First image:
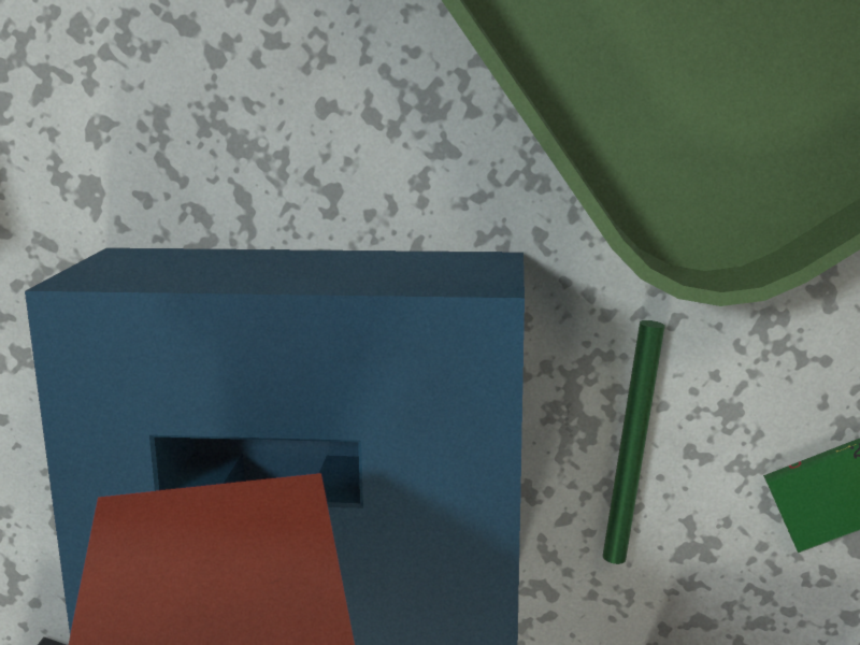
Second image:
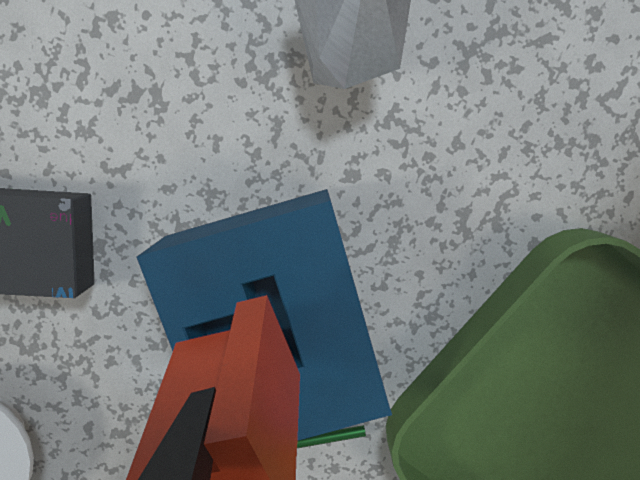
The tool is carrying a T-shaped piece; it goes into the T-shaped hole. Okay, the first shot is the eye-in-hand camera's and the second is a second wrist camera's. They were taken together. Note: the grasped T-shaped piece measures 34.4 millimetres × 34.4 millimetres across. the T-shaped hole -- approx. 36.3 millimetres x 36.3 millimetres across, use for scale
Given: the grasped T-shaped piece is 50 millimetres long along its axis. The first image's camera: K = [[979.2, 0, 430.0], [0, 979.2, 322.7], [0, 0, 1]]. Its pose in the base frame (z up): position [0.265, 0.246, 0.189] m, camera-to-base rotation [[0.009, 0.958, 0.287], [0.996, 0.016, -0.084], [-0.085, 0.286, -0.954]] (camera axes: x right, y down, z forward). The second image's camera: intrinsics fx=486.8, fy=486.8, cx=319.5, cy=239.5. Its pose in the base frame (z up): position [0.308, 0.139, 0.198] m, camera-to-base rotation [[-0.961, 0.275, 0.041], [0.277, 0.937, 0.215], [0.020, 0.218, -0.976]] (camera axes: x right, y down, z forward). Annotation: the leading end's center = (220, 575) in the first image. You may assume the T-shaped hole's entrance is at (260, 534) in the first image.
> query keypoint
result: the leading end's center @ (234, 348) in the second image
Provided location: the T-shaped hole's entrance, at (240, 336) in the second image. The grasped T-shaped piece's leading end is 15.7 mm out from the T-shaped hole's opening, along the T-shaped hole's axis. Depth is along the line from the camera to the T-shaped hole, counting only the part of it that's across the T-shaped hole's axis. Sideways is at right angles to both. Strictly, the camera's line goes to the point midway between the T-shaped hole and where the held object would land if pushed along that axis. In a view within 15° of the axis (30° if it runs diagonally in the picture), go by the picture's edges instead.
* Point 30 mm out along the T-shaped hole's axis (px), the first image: (210, 632)
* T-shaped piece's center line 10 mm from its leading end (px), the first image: (221, 614)
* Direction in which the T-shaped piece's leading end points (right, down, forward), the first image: [-0.20, -0.37, 0.91]
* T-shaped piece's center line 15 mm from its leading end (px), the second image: (226, 383)
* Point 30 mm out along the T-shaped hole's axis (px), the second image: (226, 377)
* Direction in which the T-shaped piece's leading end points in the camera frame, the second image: [-0.01, -0.50, 0.87]
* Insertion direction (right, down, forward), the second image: [-0.02, -0.22, 0.98]
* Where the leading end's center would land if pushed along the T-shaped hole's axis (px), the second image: (240, 329)
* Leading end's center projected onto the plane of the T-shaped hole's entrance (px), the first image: (246, 528)
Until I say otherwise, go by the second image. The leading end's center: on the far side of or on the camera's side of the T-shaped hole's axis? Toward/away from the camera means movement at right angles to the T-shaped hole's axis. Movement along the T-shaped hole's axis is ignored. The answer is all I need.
Camera's side
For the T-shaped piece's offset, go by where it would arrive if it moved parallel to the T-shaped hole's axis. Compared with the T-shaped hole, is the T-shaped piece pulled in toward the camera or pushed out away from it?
Pulled in
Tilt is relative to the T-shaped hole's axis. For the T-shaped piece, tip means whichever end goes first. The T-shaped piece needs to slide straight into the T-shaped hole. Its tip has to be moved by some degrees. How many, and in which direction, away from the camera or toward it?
17 degrees, away from the camera.
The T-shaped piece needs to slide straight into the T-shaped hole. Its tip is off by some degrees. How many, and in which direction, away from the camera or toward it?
17 degrees, toward the camera.
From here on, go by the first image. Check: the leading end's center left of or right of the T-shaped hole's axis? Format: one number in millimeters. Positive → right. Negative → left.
-2.7
